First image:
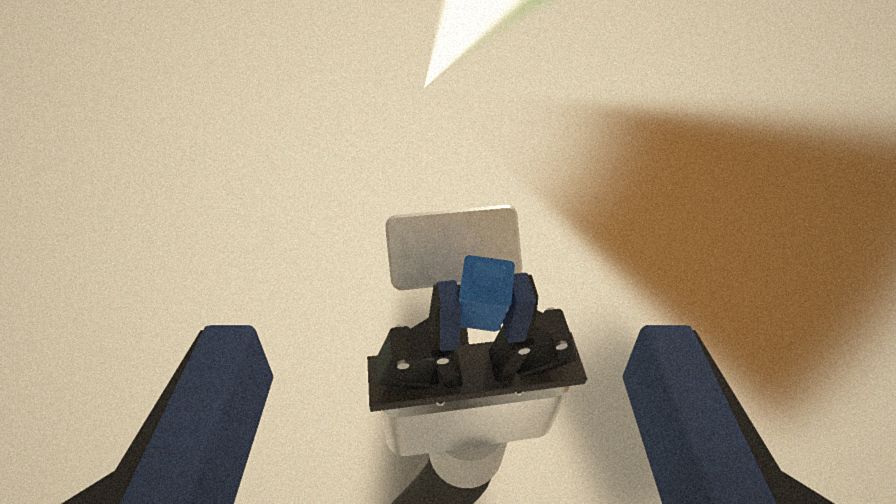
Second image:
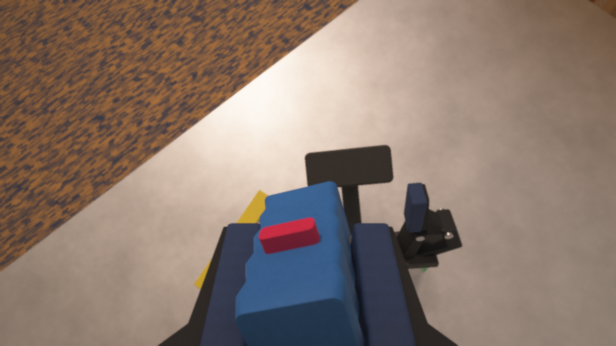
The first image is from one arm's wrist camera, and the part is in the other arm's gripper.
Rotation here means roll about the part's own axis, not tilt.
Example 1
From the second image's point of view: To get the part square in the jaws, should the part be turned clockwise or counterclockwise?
Clockwise
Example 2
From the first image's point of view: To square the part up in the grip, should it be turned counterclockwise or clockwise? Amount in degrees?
15.7° counterclockwise
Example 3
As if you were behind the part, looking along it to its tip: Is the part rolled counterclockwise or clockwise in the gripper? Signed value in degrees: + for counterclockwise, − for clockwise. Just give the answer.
15.7
